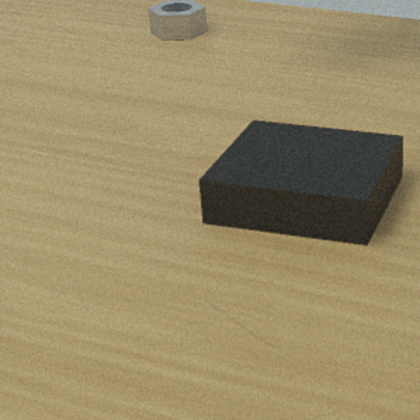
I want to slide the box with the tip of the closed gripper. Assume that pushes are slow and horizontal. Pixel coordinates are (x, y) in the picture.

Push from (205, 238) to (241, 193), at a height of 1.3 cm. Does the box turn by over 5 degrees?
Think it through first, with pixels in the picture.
In the picture, it goes mostly up.
The center of mass is at (306, 178).
The push's line passes left of the center of mass.
Pushing up, left of the center of mass, turns it clockwise.
Answer: Yes.
